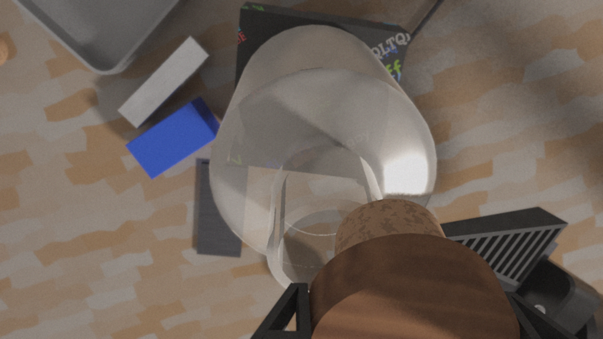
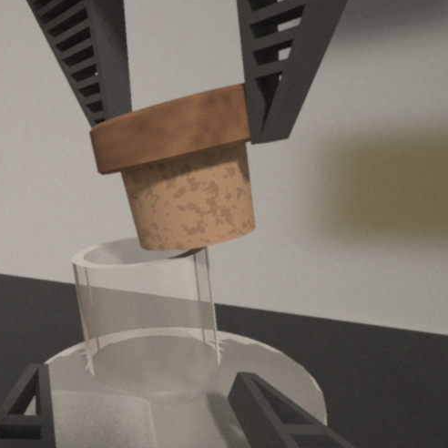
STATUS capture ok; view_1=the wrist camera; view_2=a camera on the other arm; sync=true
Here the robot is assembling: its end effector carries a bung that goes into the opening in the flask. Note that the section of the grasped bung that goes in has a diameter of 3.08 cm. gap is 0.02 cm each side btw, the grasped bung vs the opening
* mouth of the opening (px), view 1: (332, 254)
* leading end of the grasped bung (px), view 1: (388, 242)
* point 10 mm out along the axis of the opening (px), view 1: (335, 278)
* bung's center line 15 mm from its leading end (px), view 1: (396, 282)
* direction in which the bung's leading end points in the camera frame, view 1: [0.05, -0.51, 0.86]
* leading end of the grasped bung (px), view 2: (195, 235)
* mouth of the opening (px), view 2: (136, 249)
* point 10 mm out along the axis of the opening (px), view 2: (132, 215)
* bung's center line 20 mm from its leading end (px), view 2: (181, 162)
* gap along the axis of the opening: 3.1 mm
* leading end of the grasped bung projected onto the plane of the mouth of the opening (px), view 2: (196, 246)
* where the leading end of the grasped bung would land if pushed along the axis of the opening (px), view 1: (385, 235)

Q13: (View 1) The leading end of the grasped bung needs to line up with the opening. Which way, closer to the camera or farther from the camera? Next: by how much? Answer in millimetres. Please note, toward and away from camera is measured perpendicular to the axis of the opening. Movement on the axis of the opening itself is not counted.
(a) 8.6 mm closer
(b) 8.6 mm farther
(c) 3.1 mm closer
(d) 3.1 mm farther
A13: d

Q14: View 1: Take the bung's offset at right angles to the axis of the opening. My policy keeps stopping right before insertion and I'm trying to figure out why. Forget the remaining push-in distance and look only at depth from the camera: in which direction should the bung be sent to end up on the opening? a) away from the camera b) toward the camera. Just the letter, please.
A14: a

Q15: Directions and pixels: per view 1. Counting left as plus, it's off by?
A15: -16.2 mm

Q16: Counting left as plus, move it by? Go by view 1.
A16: 16.2 mm

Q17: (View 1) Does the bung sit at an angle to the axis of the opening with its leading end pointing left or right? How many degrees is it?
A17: 4 deg right

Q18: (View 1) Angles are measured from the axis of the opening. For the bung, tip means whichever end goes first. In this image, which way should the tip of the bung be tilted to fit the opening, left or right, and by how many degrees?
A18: Left, 4 degrees

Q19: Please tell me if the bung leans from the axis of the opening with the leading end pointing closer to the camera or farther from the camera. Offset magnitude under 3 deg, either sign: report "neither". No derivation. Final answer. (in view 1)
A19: neither

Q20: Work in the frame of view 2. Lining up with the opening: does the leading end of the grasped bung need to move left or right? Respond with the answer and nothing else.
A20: left

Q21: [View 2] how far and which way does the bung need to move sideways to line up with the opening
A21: 15.9 mm left
